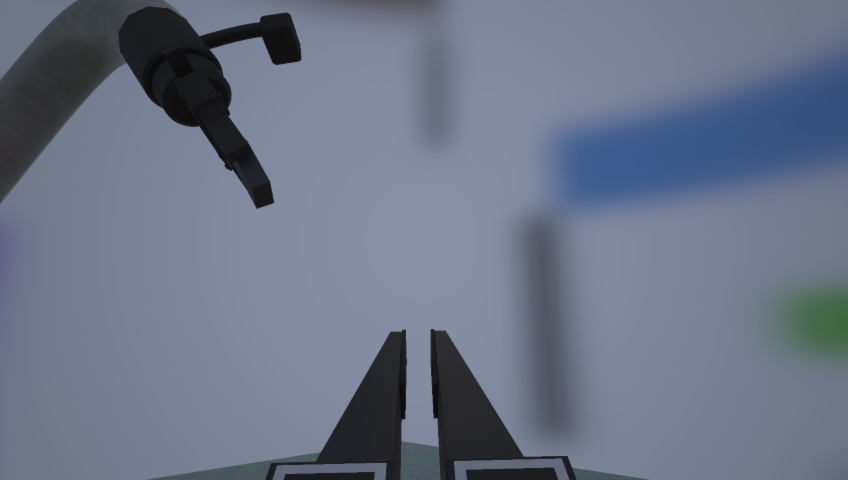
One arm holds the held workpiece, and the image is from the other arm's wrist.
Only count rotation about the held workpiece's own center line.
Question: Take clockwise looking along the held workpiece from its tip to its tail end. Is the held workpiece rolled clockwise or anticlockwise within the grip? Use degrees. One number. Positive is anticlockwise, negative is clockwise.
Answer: -9.8
